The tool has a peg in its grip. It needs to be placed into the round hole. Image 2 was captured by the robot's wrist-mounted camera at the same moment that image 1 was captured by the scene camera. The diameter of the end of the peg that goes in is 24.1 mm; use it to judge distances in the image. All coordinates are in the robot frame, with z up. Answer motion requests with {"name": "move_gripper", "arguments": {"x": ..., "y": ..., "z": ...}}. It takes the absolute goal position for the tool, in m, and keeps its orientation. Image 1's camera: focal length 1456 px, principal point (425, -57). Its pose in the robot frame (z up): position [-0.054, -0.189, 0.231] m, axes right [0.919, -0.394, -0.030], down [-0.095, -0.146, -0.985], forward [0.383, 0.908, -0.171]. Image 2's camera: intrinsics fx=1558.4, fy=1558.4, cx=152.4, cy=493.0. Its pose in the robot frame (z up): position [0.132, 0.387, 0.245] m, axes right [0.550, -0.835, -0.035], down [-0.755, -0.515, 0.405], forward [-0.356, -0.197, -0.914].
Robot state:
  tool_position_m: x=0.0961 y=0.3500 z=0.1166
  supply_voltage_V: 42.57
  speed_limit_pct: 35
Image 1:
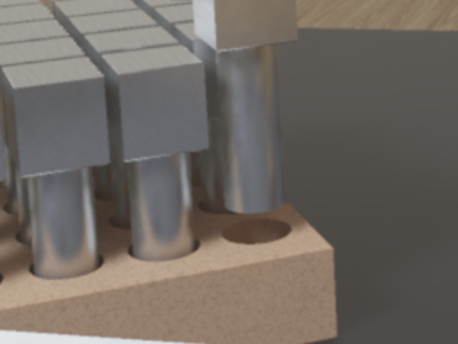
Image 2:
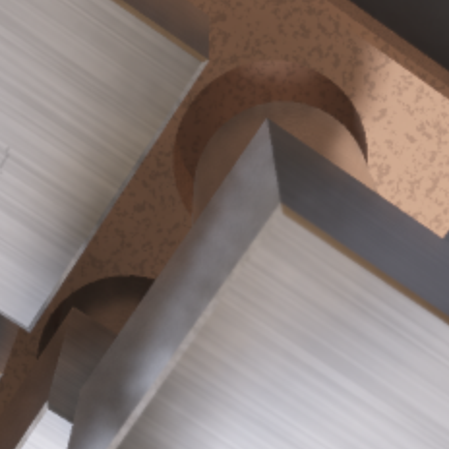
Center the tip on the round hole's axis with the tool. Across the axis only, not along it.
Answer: {"name": "move_gripper", "arguments": {"x": 0.0966, "y": 0.3516, "z": 0.1166}}
